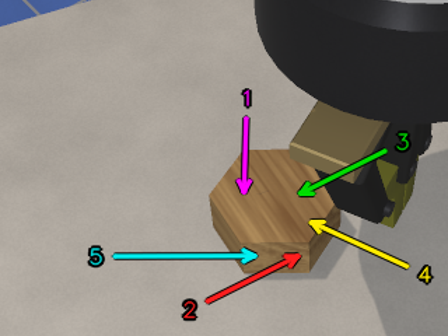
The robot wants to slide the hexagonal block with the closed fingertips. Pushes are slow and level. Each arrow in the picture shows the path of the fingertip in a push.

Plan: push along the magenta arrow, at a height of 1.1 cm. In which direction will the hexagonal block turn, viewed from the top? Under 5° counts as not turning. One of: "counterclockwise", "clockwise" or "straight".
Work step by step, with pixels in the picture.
The push goes from (246, 118) to (244, 191).
In the picture, it goes mostly down.
The center of mass is at (276, 210). Projected to the push's height, it's at (275, 205).
The push's line passes left of the center of mass.
Pushing down, left of the center of mass, turns it counterclockwise.
Answer: counterclockwise
